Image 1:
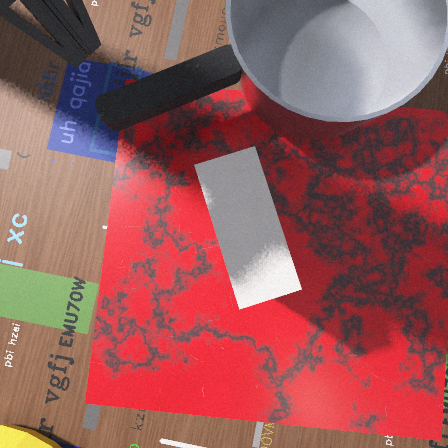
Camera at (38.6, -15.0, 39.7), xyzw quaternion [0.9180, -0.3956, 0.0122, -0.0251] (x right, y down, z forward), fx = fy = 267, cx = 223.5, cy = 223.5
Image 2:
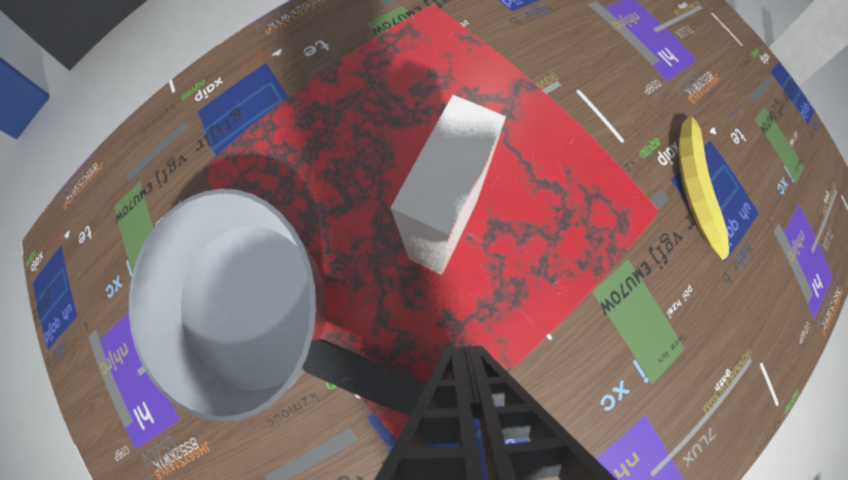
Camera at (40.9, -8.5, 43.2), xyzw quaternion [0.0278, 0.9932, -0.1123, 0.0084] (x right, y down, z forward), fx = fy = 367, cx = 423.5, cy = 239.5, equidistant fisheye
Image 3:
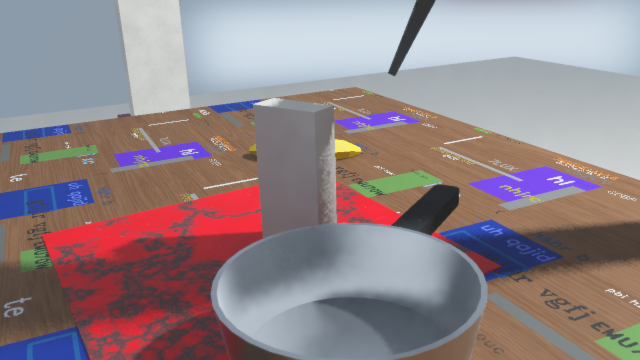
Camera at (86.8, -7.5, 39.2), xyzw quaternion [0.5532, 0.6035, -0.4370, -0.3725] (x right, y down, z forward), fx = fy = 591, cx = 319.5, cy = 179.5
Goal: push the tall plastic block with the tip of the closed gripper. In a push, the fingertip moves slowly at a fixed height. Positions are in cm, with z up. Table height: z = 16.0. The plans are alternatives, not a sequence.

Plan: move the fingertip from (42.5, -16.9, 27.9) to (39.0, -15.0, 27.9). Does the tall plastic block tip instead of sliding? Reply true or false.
true

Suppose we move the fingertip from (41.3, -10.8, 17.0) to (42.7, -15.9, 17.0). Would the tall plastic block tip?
No.
